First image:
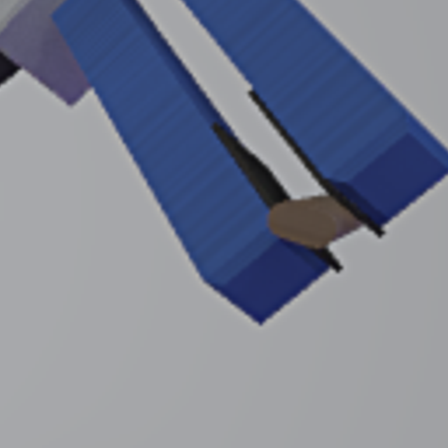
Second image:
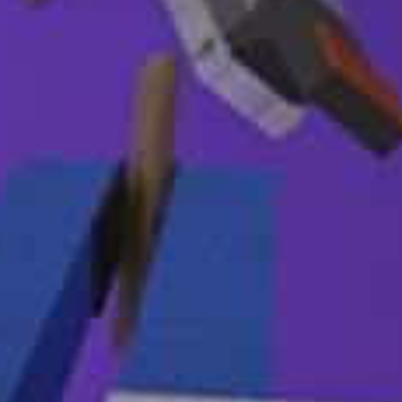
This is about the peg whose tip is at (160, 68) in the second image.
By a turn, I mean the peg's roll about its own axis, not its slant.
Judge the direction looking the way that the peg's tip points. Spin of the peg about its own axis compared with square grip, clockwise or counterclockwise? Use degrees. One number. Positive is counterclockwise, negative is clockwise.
-30
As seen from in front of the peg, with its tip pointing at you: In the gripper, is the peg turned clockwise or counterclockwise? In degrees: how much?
Counterclockwise, 30°
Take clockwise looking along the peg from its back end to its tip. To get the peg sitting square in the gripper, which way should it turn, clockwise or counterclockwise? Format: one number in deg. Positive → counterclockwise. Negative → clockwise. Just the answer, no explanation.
+30
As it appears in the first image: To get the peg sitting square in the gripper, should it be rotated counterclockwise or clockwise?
Clockwise
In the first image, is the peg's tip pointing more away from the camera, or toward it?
Toward
